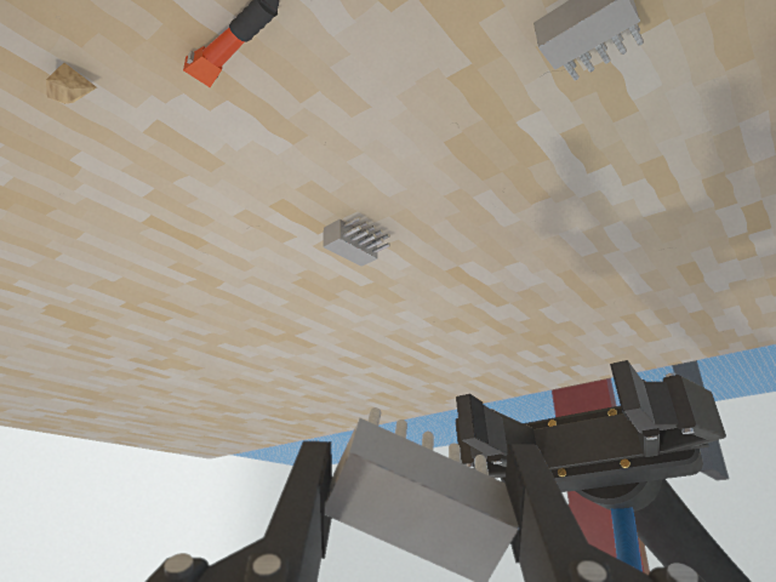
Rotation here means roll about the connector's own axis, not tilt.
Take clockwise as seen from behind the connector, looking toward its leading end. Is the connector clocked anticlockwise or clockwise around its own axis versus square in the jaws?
Clockwise
